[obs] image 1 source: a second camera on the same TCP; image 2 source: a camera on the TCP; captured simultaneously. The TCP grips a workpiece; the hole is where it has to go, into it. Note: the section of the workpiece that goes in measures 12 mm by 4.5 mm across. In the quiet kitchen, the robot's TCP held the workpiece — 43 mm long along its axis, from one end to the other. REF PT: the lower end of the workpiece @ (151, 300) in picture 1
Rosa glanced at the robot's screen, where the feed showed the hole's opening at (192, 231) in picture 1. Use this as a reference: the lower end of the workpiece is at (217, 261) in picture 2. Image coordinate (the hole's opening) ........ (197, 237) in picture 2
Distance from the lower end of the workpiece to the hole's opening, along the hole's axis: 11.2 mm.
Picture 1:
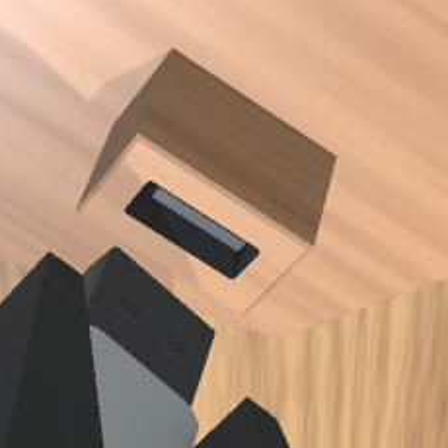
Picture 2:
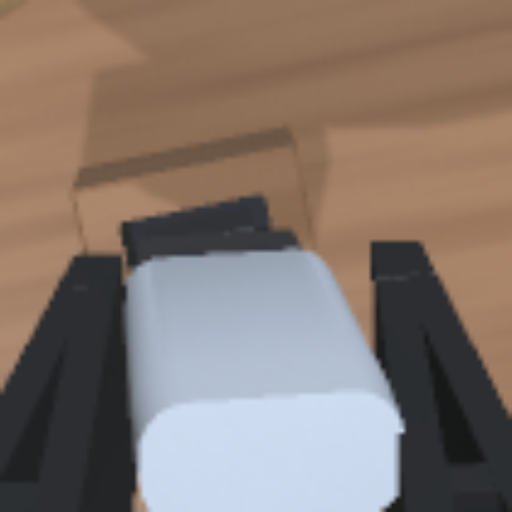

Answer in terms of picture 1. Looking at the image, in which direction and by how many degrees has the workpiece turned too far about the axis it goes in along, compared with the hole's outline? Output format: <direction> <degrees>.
clockwise 9
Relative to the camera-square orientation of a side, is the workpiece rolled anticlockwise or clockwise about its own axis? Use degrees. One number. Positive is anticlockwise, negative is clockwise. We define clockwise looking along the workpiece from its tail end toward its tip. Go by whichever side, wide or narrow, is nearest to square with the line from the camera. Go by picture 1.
-24
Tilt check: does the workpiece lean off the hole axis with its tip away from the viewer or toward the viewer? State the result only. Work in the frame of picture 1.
away
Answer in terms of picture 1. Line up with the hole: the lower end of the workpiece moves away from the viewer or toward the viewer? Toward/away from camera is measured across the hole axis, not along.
away
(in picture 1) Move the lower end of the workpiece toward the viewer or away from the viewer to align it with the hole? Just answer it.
away
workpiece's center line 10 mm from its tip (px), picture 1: (122, 372)
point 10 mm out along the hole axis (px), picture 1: (167, 302)
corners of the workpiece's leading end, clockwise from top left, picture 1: (83, 270), (116, 242), (218, 330), (184, 356)
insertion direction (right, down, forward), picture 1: [0.25, -0.67, 0.70]
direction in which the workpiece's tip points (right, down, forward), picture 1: [0.25, -0.61, 0.76]
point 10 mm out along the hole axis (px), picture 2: (197, 259)
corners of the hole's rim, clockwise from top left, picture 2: (118, 223), (264, 193), (276, 250), (130, 280)
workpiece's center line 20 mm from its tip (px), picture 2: (238, 336)
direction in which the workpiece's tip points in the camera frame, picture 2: [-0.10, -0.25, 0.96]
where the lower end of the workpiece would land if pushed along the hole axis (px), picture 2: (216, 236)
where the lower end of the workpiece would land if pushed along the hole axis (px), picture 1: (179, 220)
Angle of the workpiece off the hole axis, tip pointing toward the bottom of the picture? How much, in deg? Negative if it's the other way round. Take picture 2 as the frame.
-4
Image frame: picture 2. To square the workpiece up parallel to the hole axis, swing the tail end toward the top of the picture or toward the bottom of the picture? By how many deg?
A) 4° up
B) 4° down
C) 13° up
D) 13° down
A
